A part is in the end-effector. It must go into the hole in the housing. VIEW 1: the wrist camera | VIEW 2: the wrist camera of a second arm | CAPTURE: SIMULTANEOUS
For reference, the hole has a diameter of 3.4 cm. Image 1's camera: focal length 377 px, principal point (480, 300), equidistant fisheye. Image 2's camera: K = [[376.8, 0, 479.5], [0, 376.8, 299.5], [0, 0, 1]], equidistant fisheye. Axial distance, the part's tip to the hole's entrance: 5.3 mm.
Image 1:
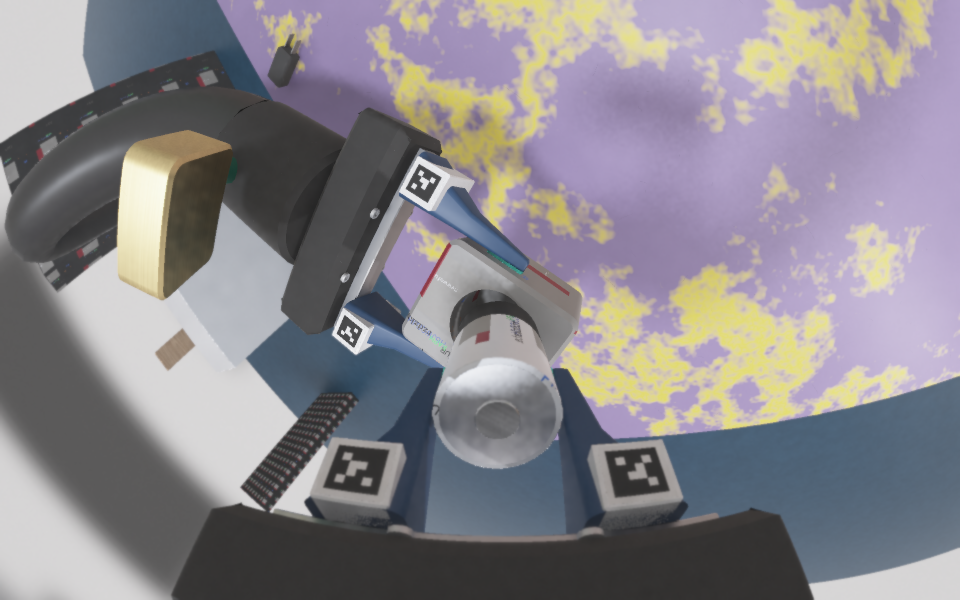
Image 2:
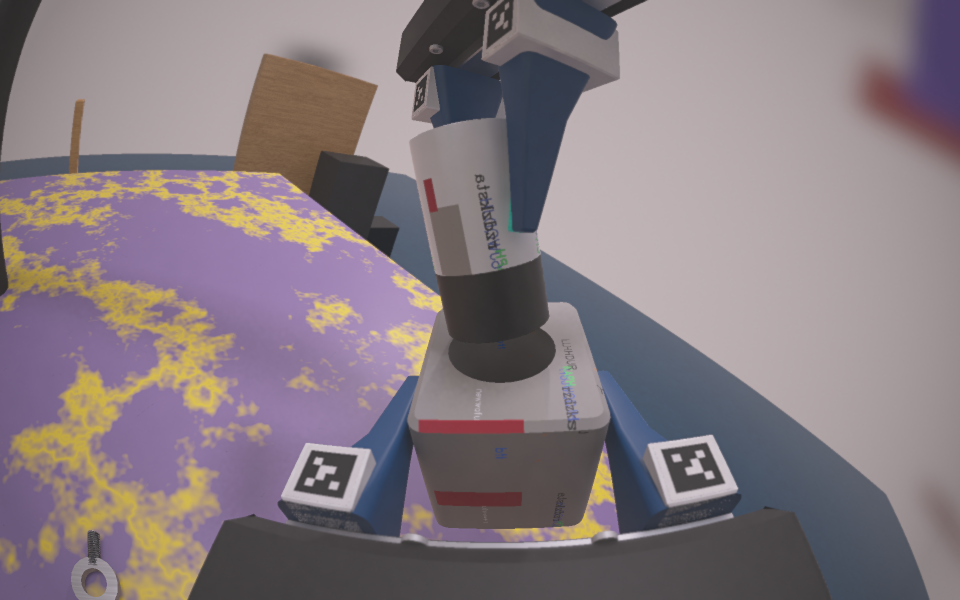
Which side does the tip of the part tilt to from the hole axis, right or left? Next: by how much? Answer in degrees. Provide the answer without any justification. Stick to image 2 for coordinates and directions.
right, 8°

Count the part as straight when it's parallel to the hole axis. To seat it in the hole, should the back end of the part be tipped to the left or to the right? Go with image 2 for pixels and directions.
right

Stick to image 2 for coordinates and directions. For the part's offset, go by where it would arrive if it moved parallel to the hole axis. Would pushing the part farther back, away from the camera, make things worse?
Yes

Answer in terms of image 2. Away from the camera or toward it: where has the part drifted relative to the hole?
Away from it

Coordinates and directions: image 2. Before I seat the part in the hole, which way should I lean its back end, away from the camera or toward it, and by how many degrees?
Toward the camera, by 12 degrees.

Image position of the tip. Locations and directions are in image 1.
(498, 340)

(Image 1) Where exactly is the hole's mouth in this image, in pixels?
(487, 329)

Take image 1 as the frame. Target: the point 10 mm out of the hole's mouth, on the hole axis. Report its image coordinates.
(480, 336)

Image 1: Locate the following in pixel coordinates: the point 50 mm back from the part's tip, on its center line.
(497, 398)

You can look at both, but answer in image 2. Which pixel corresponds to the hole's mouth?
(501, 347)

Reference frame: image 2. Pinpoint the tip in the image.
(498, 322)

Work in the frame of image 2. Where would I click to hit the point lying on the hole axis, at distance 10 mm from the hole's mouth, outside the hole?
(500, 320)

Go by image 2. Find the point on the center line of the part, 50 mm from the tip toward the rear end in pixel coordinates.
(469, 166)

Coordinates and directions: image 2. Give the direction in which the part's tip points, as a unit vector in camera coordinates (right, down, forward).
[0.18, 0.95, 0.27]

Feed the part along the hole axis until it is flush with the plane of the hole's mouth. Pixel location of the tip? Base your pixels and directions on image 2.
(499, 336)

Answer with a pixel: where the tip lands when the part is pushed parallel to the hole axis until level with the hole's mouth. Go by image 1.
(501, 336)
